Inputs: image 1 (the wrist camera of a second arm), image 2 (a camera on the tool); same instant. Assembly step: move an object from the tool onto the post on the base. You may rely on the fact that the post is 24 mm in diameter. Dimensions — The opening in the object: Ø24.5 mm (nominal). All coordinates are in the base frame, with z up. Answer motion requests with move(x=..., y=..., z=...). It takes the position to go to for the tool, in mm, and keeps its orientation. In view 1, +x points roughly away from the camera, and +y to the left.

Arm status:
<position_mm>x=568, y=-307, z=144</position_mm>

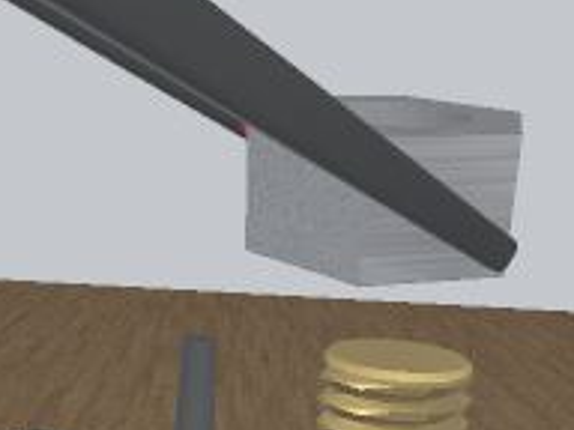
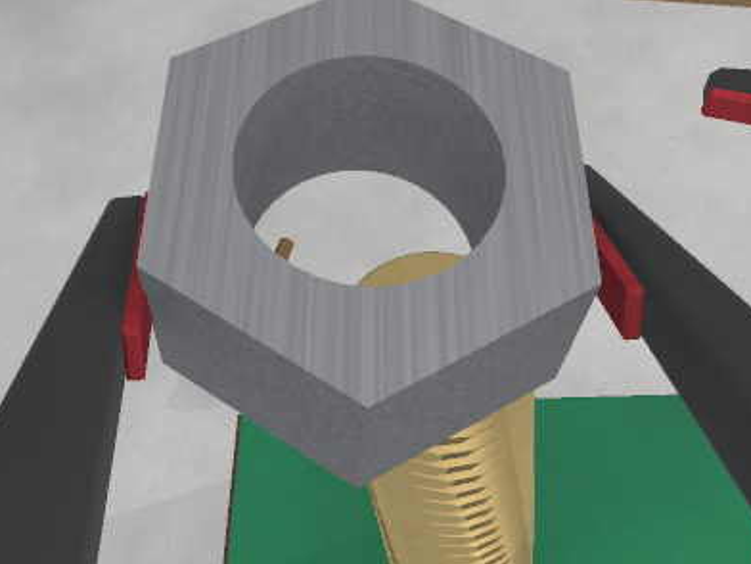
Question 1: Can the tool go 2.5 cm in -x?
move(x=543, y=-307, z=144)
